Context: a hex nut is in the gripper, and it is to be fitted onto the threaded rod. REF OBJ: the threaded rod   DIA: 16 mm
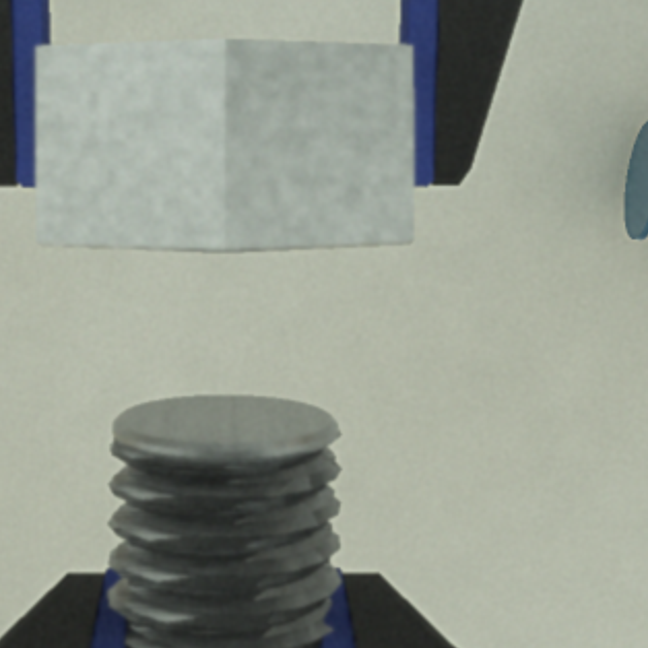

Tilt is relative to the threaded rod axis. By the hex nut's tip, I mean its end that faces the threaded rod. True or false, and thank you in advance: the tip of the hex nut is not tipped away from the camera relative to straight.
True
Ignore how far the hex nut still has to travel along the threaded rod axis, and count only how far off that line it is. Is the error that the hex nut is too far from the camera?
Yes
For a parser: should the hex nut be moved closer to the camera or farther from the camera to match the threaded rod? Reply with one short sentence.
It should be moved closer to the camera.
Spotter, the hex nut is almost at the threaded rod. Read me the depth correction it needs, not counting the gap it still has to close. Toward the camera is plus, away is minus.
+7.8 mm
